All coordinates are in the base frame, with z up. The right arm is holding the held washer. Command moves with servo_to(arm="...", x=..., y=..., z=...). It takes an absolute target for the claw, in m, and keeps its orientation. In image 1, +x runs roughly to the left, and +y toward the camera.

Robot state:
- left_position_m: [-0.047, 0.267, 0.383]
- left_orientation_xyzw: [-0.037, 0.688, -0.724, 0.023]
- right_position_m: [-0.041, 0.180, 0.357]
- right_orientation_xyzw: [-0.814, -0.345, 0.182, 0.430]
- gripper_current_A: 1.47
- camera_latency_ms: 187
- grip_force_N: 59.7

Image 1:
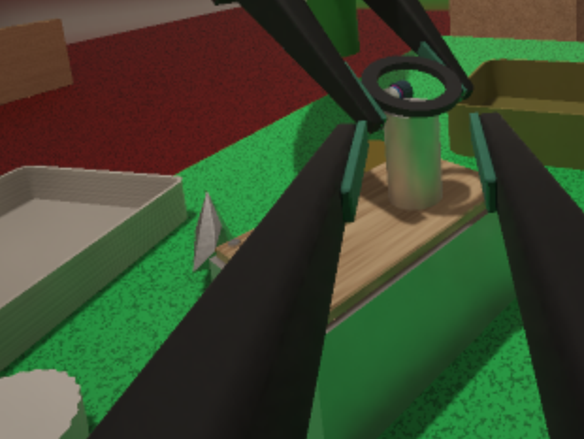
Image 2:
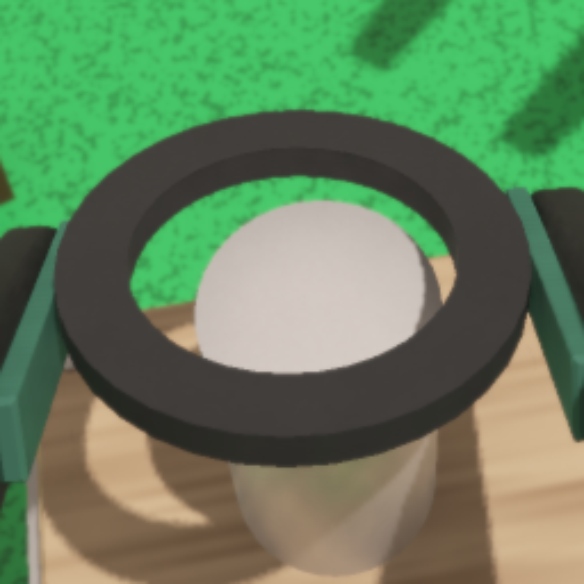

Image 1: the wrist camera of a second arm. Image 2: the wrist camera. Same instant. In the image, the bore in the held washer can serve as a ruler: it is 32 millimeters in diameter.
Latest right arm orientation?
[-0.814, -0.345, 0.182, 0.430]
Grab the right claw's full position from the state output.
[-0.041, 0.180, 0.357]
